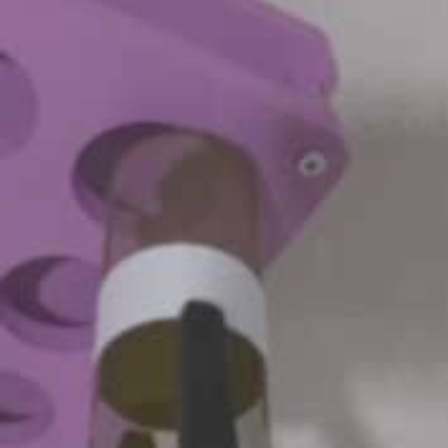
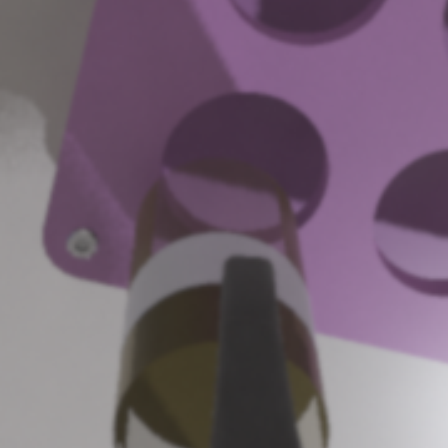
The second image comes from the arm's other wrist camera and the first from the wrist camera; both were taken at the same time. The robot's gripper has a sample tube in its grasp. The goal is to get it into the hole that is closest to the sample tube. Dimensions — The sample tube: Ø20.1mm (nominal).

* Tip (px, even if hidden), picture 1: (182, 182)
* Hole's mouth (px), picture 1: (147, 182)
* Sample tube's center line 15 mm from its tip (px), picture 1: (181, 259)
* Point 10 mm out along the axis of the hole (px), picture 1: (145, 230)
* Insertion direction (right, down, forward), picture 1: [0.02, -0.70, 0.71]
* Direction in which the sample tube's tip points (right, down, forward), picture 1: [0.02, -0.70, 0.71]
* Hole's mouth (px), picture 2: (245, 171)
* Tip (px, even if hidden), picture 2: (216, 229)
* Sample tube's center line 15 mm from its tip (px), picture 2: (217, 283)
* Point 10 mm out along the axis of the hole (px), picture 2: (247, 202)
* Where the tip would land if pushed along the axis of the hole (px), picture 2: (215, 212)
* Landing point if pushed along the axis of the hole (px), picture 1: (182, 157)
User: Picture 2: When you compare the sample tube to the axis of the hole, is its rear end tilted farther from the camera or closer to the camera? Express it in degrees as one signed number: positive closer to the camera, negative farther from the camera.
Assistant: 0
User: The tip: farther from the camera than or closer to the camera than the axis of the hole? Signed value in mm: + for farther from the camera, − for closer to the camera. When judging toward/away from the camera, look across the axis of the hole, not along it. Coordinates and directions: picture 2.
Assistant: 5
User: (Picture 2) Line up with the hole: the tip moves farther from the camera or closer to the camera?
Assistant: Closer
